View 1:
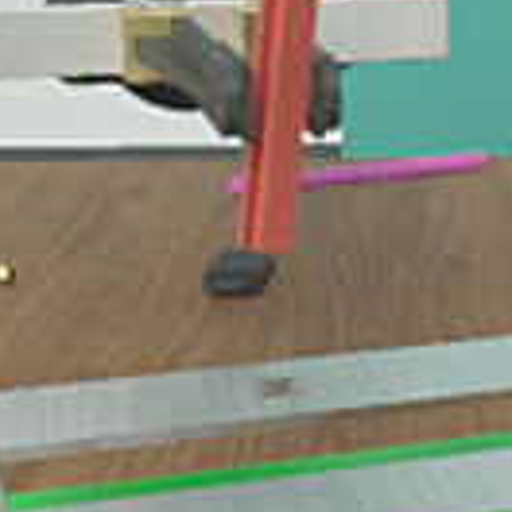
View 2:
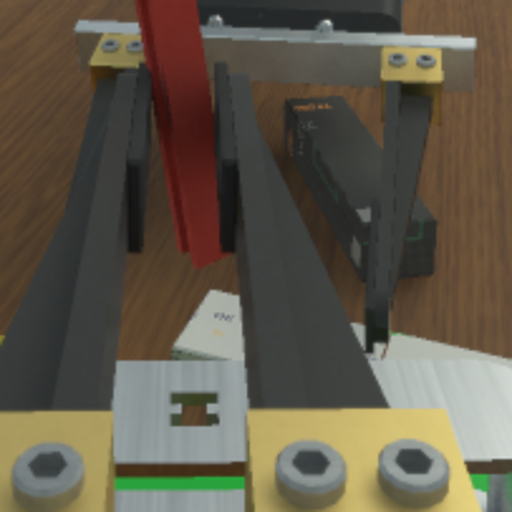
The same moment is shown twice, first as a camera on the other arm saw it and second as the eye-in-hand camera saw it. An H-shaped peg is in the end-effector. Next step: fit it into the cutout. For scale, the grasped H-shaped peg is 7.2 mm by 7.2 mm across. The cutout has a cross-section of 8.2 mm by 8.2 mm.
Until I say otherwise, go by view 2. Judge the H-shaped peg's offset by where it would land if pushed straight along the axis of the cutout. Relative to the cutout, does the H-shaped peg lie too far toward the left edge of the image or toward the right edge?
It lies too far toward the right edge.
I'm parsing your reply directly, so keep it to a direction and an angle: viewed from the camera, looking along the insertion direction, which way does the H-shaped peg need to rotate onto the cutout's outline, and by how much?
clockwise 27°
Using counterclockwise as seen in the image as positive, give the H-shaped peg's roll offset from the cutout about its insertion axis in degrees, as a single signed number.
27
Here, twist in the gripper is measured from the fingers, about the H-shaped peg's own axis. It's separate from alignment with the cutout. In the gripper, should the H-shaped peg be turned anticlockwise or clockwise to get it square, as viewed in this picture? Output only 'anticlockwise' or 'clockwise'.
clockwise
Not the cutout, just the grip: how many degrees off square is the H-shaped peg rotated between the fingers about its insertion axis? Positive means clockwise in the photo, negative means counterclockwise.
-28°
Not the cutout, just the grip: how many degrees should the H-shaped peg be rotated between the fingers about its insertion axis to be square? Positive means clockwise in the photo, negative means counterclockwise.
28°
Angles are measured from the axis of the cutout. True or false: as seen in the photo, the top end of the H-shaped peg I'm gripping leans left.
True
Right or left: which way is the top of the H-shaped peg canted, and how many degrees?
Left, 9 degrees
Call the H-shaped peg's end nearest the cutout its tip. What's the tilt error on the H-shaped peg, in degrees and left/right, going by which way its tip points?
9° right
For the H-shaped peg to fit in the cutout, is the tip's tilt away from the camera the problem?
Yes
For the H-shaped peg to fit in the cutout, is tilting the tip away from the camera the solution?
No
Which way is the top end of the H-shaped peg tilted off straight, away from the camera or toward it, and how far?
Toward the camera, 4 degrees
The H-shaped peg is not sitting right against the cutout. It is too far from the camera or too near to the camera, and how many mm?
Too far from the camera, by 1.2 mm.
